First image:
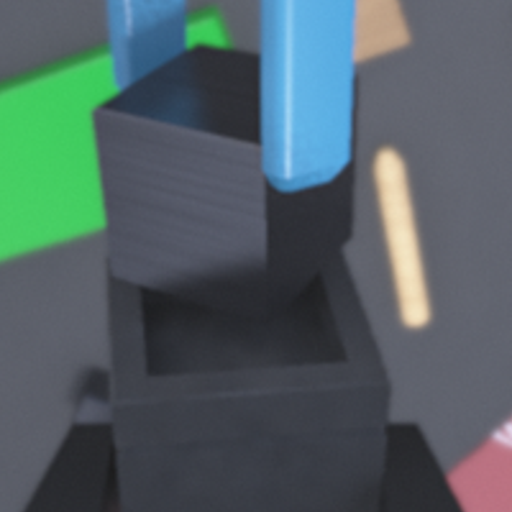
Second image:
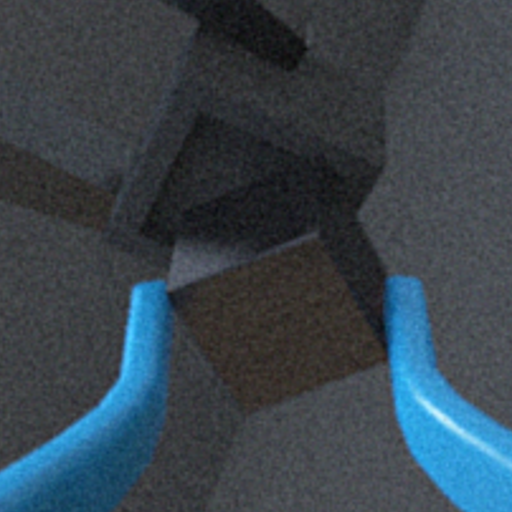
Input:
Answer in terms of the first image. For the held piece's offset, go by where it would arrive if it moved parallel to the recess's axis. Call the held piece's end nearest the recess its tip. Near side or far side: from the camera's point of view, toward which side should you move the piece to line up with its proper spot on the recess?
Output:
Near side

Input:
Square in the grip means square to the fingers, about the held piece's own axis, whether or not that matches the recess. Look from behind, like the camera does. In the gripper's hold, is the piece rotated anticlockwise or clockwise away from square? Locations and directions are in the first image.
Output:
It's rotated anticlockwise by 26 degrees.

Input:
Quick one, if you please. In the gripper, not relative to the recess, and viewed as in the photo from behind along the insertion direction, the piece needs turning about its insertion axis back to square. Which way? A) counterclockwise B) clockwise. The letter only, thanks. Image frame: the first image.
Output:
B

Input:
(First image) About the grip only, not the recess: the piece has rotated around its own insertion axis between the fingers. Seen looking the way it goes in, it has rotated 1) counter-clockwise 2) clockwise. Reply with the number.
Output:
1

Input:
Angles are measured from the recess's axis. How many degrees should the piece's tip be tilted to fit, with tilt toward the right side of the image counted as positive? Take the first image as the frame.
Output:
-2°
